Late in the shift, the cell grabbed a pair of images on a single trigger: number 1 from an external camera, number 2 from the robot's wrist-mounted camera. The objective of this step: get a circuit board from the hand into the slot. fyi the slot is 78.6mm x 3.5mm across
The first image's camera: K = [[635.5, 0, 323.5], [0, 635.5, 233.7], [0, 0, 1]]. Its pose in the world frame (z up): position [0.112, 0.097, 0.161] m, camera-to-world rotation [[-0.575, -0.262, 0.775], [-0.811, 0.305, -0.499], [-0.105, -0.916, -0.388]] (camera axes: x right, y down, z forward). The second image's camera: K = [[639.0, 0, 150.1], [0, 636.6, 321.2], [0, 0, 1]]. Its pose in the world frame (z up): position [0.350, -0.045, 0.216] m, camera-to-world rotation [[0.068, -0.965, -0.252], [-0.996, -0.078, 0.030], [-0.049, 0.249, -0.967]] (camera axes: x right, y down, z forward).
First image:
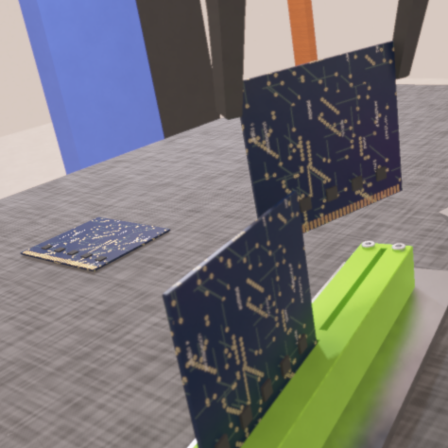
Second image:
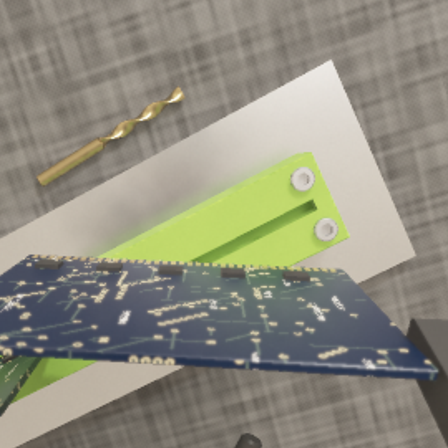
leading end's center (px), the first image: [337, 218]
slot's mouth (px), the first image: [357, 284]
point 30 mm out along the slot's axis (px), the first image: [351, 222]
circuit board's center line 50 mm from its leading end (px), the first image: [324, 105]
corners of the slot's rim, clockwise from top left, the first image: [380, 247], [387, 248], [326, 330], [318, 329]
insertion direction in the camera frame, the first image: [0.11, 0.92, 0.39]
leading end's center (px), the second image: [183, 264]
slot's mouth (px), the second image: [192, 266]
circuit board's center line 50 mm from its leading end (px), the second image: [171, 324]
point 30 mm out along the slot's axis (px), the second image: [194, 285]
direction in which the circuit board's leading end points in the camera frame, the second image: [0.09, -0.29, 0.95]
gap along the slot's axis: 31.7 mm
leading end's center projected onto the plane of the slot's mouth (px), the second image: [183, 247]
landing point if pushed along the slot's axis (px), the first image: [344, 282]

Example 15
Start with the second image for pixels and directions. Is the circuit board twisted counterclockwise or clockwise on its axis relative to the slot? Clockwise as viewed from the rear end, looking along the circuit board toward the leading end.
clockwise

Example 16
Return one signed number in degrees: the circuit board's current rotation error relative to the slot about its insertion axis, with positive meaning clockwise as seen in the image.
29.6

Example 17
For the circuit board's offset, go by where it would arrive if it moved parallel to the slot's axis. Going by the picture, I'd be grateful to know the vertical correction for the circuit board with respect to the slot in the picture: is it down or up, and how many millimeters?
Down, 5.7 mm

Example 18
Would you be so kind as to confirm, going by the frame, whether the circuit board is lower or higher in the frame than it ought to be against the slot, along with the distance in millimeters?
Higher, 5.7 mm

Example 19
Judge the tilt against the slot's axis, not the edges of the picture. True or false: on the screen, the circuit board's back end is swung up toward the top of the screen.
False

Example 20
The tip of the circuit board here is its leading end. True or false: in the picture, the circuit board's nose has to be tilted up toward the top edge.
False
